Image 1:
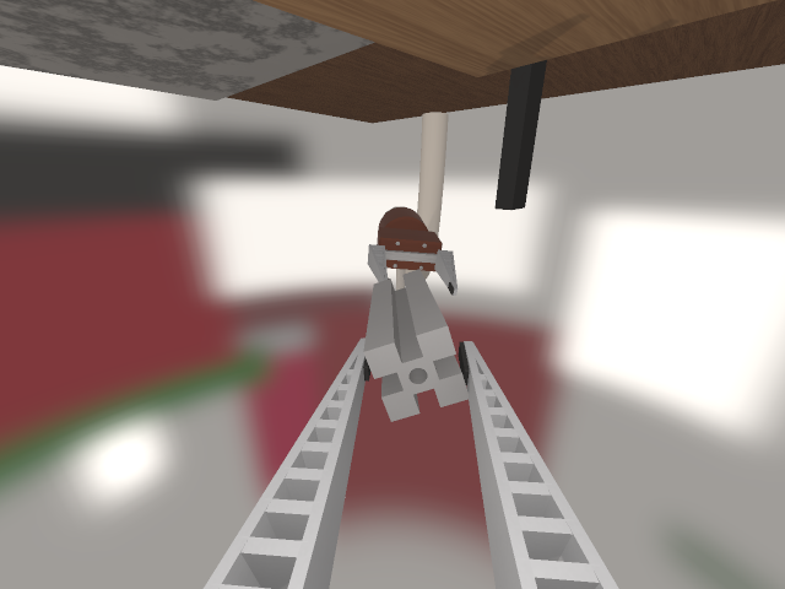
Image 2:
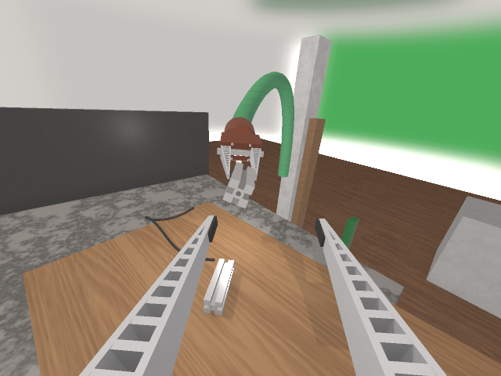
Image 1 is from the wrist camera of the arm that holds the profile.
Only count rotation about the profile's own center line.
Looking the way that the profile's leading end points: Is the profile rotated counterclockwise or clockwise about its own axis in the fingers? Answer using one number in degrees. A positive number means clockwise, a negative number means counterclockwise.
-18
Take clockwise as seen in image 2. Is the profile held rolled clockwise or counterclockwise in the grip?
Clockwise
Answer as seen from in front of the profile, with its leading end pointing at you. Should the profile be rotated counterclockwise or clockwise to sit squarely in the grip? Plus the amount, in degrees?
Counterclockwise, 18°
